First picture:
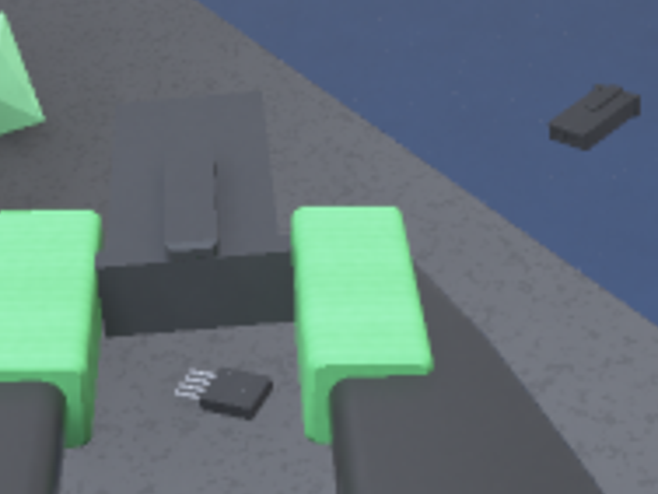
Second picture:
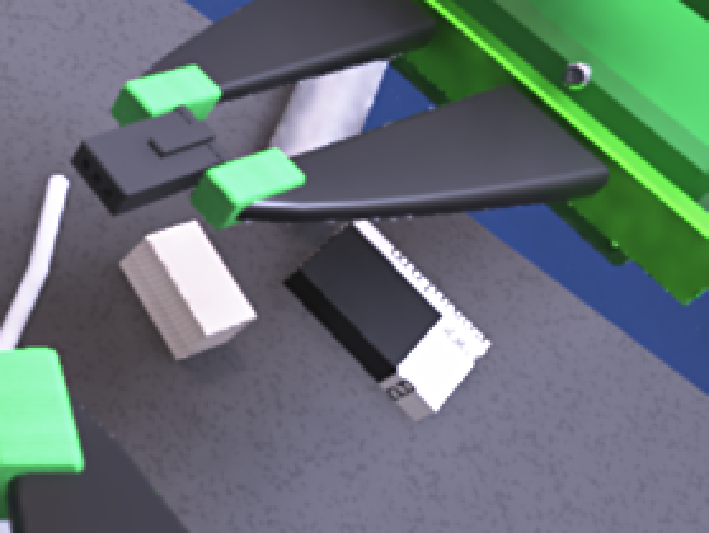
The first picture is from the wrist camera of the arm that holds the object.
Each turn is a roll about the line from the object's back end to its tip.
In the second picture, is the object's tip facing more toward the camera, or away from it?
toward
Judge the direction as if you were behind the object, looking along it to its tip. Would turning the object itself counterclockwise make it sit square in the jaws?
no
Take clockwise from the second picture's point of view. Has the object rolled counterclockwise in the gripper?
no
